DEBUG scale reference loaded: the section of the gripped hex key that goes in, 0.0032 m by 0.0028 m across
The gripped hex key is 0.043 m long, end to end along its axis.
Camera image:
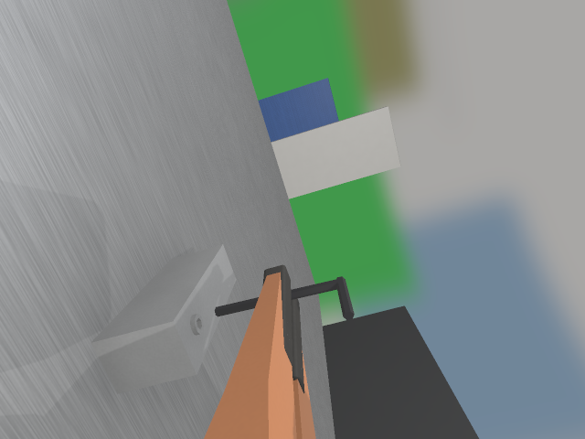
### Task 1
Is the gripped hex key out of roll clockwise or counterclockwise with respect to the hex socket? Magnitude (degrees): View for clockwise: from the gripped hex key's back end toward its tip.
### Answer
Unclear from this view: somewhere between 2° clockwise and 44° counterclockwise. I'd look again from closer, or from another side.
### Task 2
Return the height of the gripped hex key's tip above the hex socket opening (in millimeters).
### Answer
6.9 mm
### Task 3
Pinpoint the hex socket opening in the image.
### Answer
[199, 323]
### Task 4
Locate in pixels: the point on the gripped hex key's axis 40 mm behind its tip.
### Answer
[336, 284]
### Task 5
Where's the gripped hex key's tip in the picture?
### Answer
[216, 312]
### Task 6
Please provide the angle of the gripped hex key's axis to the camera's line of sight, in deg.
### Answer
69°
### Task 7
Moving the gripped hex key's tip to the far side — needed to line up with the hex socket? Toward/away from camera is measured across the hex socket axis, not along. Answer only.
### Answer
yes
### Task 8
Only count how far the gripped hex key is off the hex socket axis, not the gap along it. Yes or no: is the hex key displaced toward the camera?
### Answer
Yes
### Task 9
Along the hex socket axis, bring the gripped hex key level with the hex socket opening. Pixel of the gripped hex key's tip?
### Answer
[196, 317]
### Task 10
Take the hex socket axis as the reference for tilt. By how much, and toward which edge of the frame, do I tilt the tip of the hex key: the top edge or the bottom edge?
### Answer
2° toward the bottom edge
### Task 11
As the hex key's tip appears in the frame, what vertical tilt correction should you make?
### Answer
Tip tilted down
